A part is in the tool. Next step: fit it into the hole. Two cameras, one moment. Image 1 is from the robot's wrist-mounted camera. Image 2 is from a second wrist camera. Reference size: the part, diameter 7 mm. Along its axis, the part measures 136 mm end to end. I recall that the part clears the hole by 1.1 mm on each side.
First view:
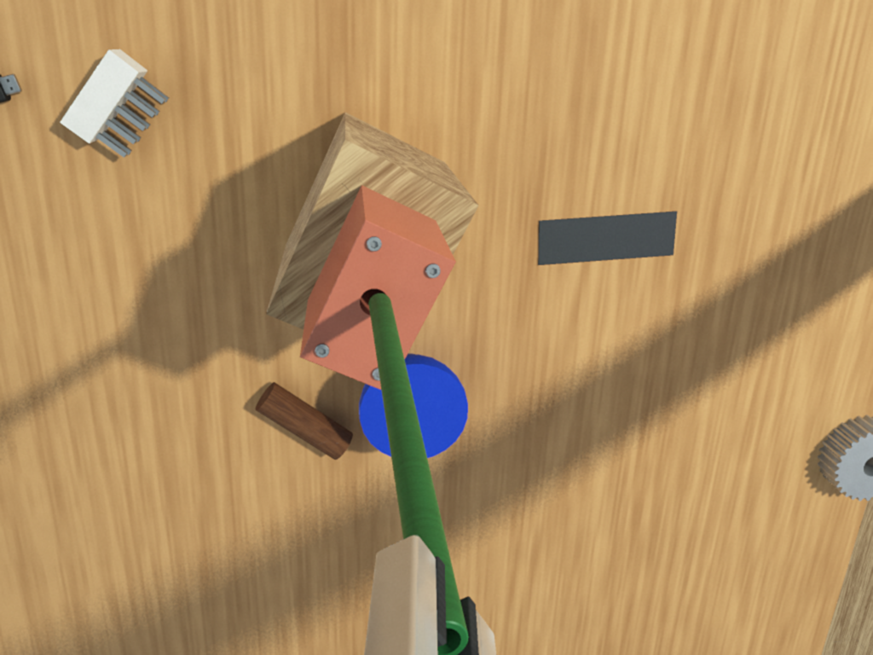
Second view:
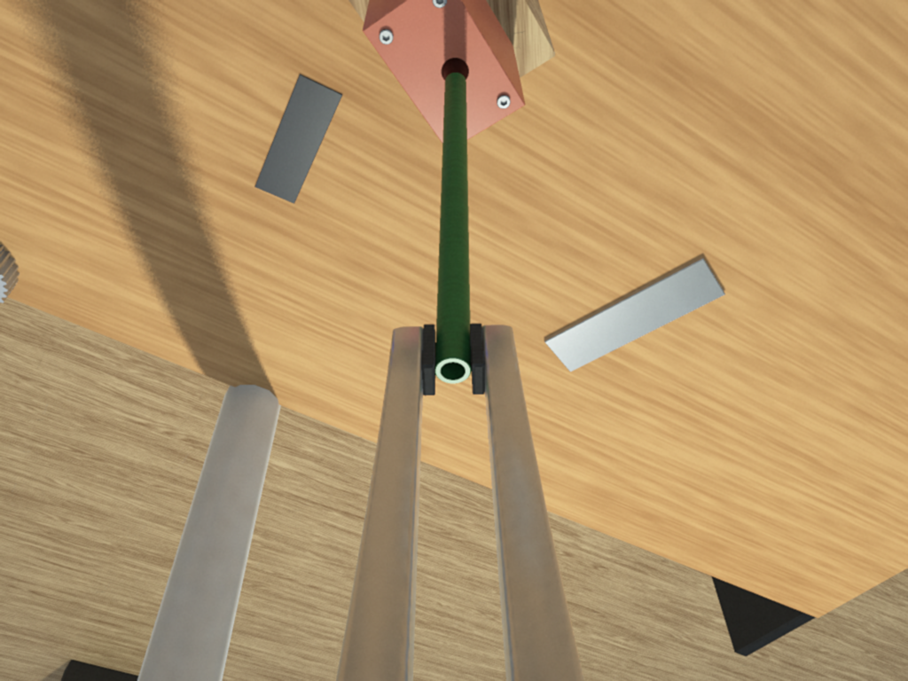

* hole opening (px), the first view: (374, 302)
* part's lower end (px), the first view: (380, 303)
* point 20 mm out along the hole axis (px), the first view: (376, 325)
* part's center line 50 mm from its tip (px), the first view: (393, 374)
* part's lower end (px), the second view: (455, 83)
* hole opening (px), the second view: (455, 71)
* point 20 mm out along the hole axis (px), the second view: (456, 96)
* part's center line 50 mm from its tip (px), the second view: (454, 156)
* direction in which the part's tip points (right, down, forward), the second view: [0.01, -0.66, 0.75]
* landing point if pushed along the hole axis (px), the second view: (455, 77)
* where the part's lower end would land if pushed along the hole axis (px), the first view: (379, 298)
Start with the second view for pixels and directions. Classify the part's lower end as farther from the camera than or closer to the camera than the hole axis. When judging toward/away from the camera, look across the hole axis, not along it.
farther
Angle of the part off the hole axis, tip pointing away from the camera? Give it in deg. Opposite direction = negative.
-1
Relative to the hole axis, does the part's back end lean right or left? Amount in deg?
left, 1°
